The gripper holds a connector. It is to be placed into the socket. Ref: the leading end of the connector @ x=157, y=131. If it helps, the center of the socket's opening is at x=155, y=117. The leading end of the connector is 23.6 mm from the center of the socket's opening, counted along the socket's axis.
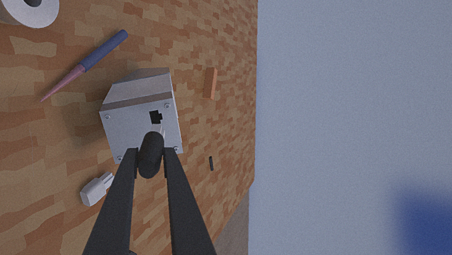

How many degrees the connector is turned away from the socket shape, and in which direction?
11° clockwise

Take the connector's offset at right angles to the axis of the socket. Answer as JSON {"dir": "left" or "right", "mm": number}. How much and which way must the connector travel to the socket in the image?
{"dir": "left", "mm": 1.8}

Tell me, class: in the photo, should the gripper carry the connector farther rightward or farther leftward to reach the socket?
It should carry it farther leftward.
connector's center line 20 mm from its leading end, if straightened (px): x=157, y=146
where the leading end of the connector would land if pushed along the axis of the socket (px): x=157, y=116
